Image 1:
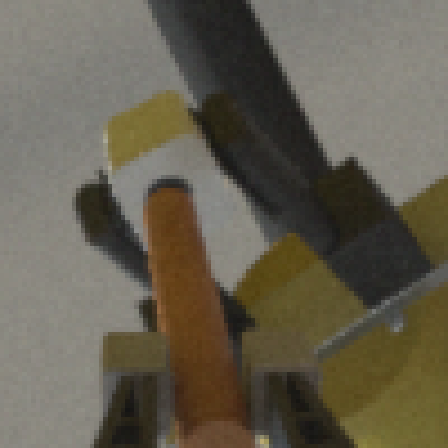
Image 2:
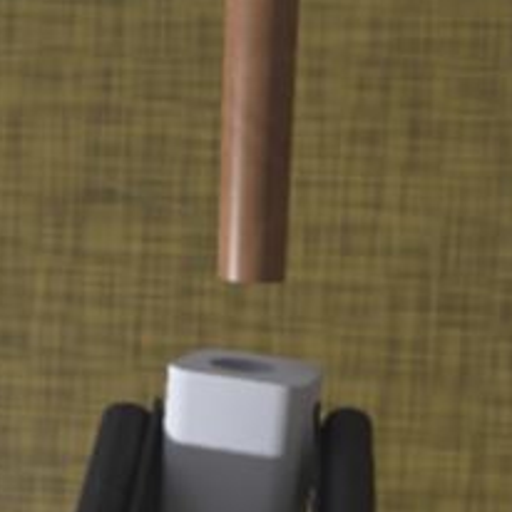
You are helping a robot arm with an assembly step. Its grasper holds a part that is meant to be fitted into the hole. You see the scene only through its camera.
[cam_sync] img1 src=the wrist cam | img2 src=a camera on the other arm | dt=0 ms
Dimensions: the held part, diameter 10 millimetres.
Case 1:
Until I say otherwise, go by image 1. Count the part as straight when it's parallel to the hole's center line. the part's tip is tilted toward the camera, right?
yes
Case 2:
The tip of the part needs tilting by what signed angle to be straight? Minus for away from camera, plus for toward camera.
-3°
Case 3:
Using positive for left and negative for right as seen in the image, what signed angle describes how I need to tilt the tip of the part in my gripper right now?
2°
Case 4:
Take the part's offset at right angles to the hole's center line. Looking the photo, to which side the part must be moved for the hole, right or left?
Right
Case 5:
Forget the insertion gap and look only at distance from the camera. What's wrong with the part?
Too close to the camera.
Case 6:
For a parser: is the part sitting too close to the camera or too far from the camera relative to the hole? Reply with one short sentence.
It is too close to the camera.
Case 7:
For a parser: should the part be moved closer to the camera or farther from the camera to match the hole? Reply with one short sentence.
It should be moved farther from the camera.
